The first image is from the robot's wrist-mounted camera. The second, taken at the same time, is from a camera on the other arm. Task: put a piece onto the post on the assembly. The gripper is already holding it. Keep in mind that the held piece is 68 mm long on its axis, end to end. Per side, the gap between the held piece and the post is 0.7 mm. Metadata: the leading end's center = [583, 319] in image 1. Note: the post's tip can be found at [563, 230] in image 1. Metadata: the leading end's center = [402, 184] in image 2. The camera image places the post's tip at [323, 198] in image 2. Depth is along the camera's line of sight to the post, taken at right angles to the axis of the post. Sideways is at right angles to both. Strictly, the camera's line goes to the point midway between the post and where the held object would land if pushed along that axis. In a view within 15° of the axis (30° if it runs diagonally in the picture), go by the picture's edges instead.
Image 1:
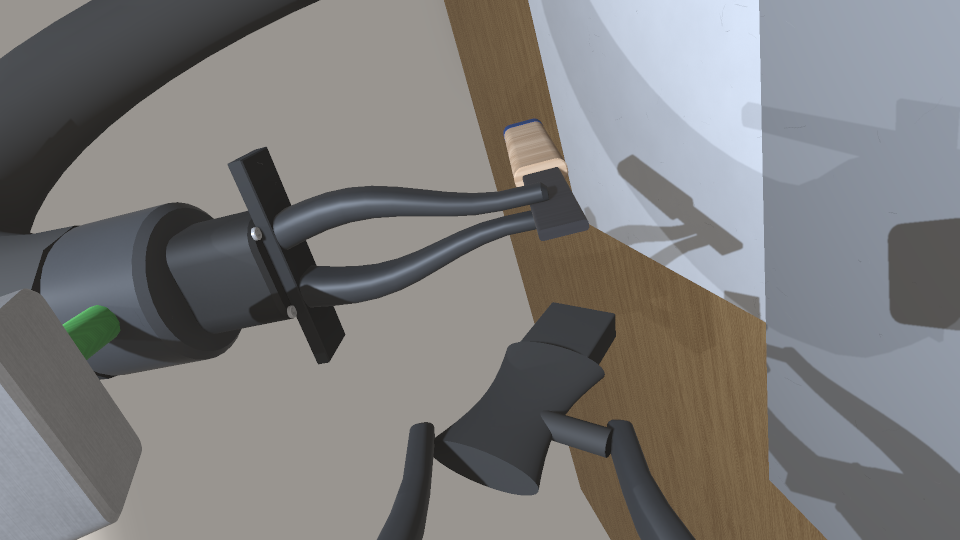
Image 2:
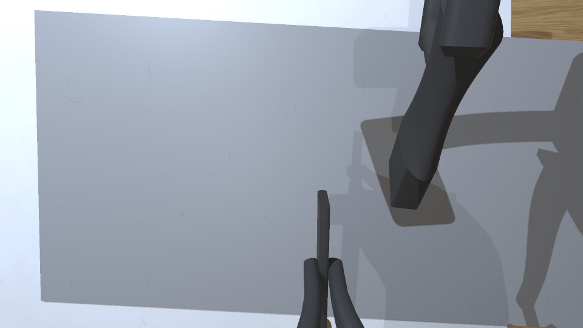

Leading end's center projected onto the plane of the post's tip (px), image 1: [580, 310]
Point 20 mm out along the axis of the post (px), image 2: [324, 149]
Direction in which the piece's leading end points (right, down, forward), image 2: [0.03, 0.62, 0.78]
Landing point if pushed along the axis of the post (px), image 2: [400, 198]

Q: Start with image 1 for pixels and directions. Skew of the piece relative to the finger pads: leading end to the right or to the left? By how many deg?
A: Right, 31°

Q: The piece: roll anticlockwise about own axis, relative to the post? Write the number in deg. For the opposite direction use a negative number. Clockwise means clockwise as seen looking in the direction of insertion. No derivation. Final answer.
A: -9

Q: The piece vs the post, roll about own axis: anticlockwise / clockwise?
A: Clockwise
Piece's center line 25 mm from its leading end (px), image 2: [419, 140]

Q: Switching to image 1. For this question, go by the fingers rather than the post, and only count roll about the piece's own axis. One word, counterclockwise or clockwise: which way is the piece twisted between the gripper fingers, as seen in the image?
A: counterclockwise

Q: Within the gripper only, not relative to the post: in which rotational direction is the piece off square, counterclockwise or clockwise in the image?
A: Counterclockwise
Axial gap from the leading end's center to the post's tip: 5.9 mm

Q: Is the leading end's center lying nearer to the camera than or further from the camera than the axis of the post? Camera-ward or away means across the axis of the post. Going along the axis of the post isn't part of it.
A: Further

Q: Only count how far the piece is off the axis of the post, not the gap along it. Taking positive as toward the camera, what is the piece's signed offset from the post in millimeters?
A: -29.6 mm
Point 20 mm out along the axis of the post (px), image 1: [573, 254]

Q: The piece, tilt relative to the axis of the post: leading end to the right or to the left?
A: Right

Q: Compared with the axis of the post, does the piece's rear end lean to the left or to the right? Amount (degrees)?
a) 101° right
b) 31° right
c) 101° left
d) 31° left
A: d
